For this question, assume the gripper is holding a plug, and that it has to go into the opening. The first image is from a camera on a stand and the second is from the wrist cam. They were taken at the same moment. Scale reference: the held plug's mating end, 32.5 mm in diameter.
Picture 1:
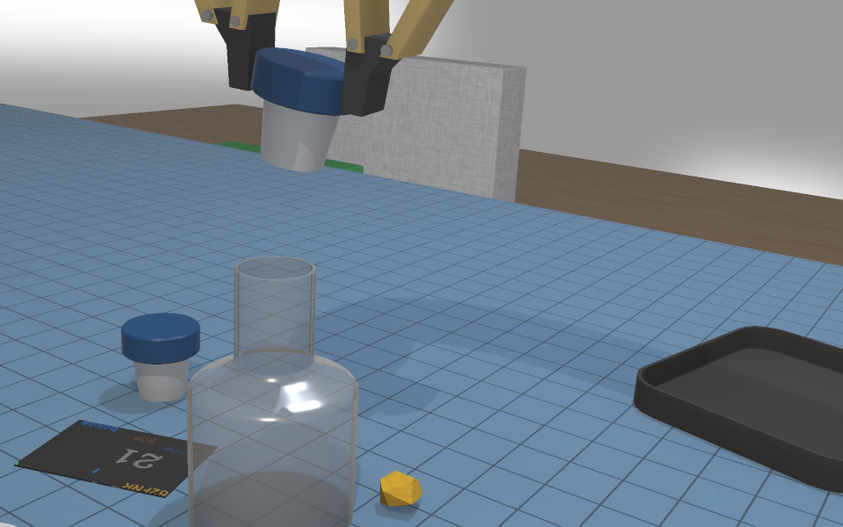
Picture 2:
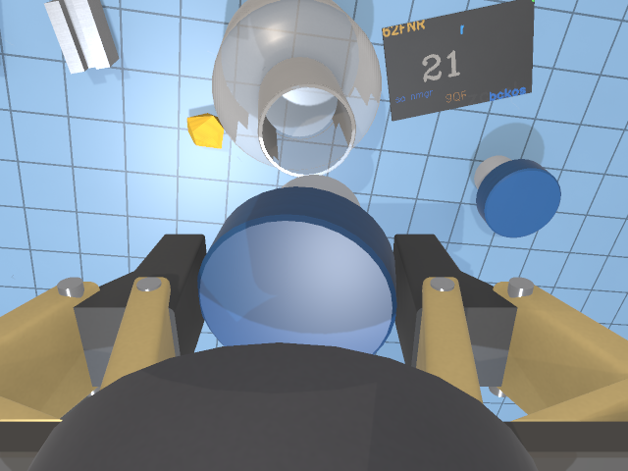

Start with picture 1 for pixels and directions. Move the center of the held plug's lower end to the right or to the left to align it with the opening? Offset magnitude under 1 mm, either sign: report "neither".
Left
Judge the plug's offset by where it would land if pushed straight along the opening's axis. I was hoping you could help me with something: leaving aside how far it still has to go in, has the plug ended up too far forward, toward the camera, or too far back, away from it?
back
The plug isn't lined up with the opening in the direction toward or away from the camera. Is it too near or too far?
Too far
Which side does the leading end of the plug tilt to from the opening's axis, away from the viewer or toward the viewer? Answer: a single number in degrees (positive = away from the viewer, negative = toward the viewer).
7
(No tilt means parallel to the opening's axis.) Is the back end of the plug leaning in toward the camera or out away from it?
toward
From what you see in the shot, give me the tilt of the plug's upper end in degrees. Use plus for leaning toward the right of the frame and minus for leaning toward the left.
9°
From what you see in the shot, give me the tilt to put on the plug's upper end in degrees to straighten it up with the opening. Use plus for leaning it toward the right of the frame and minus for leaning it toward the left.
-9°
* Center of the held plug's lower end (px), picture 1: (292, 160)
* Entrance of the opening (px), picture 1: (275, 267)
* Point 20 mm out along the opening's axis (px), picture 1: (276, 223)
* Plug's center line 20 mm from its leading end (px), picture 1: (300, 116)
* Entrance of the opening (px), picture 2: (307, 132)
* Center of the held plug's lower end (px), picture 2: (316, 217)
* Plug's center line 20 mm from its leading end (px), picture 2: (307, 252)
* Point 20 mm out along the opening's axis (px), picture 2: (312, 152)
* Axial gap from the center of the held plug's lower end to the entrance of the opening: 46 mm
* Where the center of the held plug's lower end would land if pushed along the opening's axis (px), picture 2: (304, 159)
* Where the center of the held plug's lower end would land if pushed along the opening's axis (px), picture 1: (290, 262)
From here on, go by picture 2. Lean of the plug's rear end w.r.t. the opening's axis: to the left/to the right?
Left
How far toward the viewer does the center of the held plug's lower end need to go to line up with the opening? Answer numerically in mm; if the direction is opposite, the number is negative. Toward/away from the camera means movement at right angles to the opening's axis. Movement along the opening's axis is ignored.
10
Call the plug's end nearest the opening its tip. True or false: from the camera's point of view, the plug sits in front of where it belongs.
False
